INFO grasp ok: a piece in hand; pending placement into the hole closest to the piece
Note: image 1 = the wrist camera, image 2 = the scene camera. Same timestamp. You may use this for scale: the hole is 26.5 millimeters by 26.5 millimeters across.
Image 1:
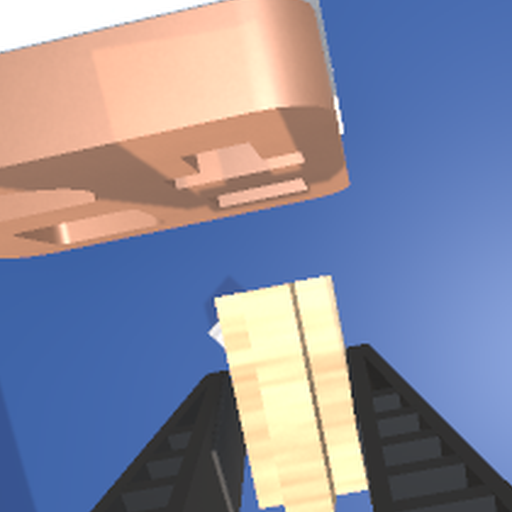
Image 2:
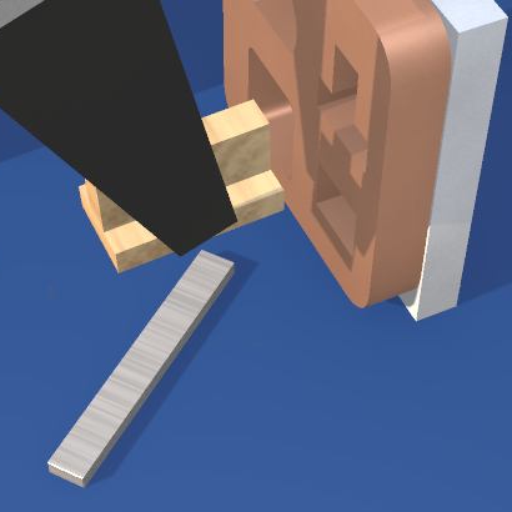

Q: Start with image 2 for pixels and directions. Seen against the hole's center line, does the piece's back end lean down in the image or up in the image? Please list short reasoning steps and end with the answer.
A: Leading end at [262, 145]
30 mm back along its center line: [148, 187]
If it were straight, that would be at [147, 183]
The difference has a component of 4.6 px down in the image
At about 4.27 px/mm, that's 4.6 / 4.27 = 1.1 mm
Its back end leans asin(1.1 / 30) = 2° that way, so its leading end points up in the image
So: down
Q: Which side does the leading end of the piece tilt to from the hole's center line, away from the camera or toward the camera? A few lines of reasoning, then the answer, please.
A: Leading end at [262, 145]
30 mm back along its center line: [148, 187]
If it were straight, that would be at [147, 183]
The difference has a component of 1.2 px away from the camera
At about 1.01 px/mm, that's 1.2 / 1.01 = 1.2 mm
Its back end leans asin(1.2 / 30) = 2° that way, so its leading end points toward the camera
So: toward
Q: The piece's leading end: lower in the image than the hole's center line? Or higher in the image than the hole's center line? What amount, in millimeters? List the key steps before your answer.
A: Leading end at [262, 145], hole at [343, 100]
Gap along the axis ≈ 23.3 mm
Pushed straight in, it lands at [348, 117]
Its miss has a component of 17.3 px down in the image
Scale that way ≈ 4.13 px/mm
Offset = 17.3 / 4.13 = 4.2 mm
So: 4.2 mm lower
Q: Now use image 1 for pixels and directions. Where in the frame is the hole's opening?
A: [228, 164]
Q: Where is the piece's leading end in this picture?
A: [270, 287]
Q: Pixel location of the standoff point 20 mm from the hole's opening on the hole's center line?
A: [250, 272]
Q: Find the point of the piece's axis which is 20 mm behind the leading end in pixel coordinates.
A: [290, 389]
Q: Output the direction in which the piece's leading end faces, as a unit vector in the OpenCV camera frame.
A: [-0.19, -0.97, -0.16]
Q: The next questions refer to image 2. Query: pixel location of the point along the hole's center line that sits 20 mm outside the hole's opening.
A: [270, 124]
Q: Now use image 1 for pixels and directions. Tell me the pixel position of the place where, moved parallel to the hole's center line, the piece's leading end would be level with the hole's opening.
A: [246, 163]
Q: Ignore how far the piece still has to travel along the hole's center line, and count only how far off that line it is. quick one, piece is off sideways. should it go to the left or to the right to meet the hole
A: to the left
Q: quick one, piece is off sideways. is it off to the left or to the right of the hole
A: to the right
